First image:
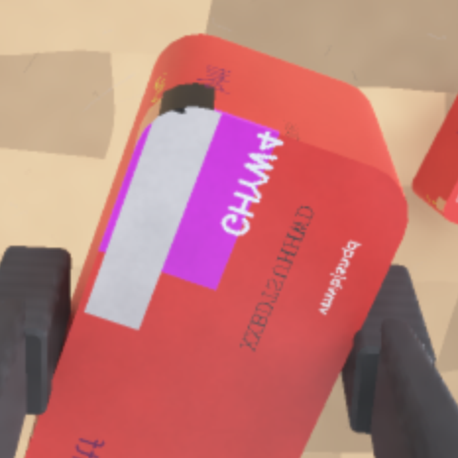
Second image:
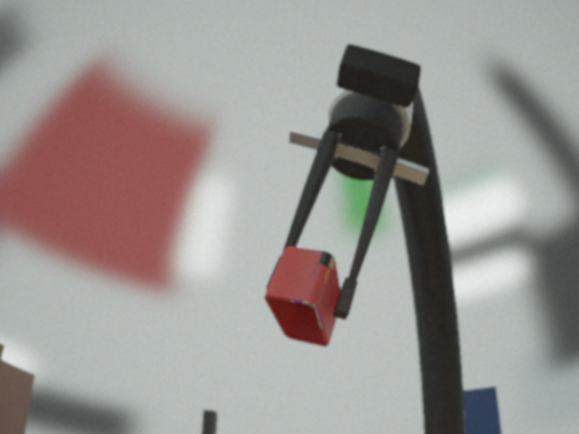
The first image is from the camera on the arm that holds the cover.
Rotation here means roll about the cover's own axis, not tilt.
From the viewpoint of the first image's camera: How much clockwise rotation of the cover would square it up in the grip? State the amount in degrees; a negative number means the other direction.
-17
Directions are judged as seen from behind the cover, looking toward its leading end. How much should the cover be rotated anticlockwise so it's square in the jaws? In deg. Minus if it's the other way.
17
